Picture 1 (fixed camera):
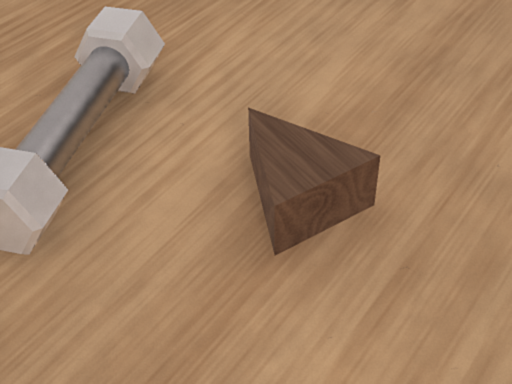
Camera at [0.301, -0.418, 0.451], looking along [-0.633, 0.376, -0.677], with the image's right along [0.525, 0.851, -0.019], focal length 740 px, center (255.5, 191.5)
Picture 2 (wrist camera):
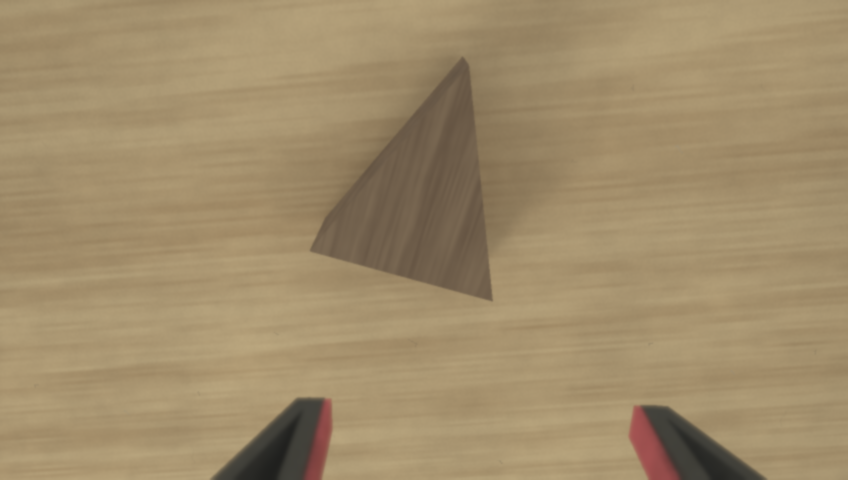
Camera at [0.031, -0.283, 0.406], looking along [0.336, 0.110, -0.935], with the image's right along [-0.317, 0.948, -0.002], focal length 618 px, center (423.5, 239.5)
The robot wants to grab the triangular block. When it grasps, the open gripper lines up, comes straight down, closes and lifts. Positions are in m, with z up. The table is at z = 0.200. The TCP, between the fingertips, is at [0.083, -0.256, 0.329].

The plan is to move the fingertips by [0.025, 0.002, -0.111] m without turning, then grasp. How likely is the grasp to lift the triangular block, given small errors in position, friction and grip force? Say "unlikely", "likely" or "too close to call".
too close to call

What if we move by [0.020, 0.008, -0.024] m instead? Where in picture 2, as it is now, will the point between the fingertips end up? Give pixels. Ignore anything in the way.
[476, 432]

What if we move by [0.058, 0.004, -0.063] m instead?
[402, 443]
